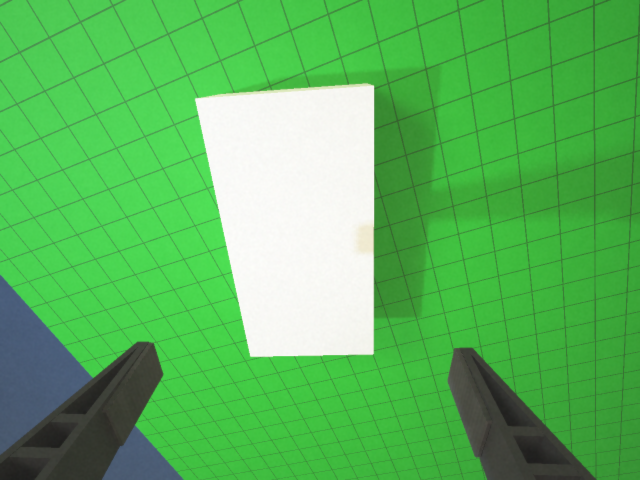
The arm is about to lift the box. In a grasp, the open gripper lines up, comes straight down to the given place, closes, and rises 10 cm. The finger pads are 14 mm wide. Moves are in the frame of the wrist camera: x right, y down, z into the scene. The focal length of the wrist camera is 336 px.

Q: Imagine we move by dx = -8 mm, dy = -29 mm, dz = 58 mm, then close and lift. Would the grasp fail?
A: Yes.
